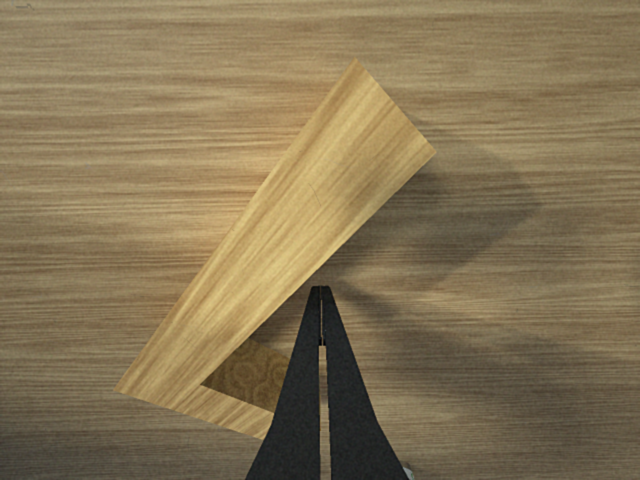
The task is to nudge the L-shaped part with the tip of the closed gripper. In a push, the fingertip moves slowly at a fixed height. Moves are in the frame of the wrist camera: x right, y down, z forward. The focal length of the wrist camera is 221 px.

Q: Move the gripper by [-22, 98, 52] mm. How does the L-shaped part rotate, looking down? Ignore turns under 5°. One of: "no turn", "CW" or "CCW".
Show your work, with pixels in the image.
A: The push goes from [320, 288] to [288, 415].
In the image, it goes mostly down.
The center of mass is at [247, 321]. Projected to the push's height, it's at [250, 311].
The push's line passes right of the center of mass.
Pushing down, right of the center of mass, turns it clockwise.
Answer: CW
